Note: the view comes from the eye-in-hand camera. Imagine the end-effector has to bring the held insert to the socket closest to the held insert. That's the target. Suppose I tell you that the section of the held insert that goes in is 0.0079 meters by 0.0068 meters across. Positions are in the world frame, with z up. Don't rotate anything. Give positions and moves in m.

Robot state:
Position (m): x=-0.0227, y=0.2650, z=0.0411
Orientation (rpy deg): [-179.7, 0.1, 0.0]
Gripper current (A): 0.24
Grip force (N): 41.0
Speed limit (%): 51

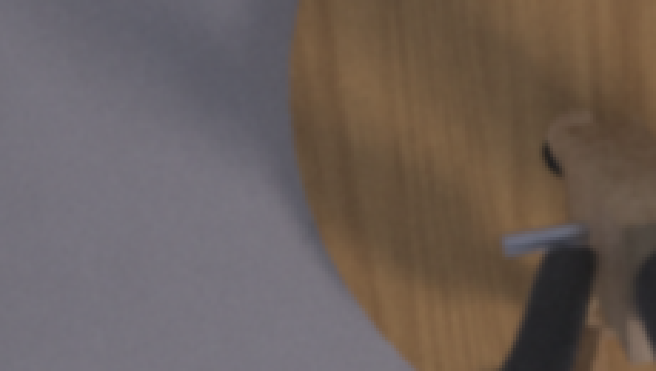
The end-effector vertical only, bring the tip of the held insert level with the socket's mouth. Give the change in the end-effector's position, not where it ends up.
x=0.0000, y=0.0000, z=-0.0014
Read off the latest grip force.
41.0 N
